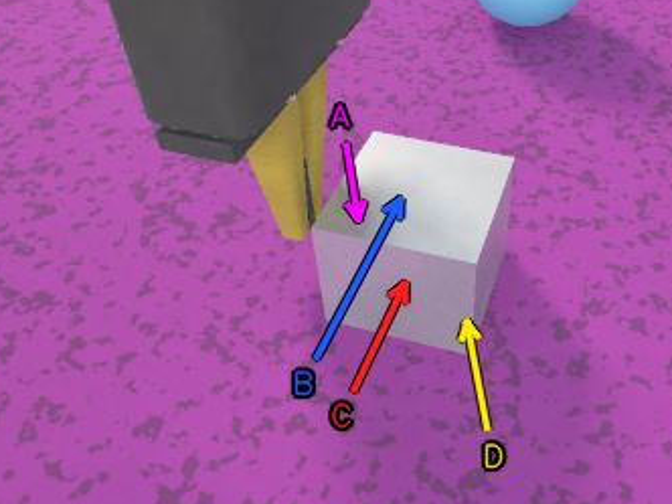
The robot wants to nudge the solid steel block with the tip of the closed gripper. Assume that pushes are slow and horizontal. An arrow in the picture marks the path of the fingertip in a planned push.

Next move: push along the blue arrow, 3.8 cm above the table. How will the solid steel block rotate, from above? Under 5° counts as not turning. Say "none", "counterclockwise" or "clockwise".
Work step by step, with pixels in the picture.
The push goes from [316, 357] to [400, 199].
In the picture, it goes mostly up.
The center of mass is at [420, 238]. Projected to the push's height, it's at [419, 201].
The push's line passes left of the center of mass.
Pushing up, left of the center of mass, turns it clockwise.
Answer: clockwise
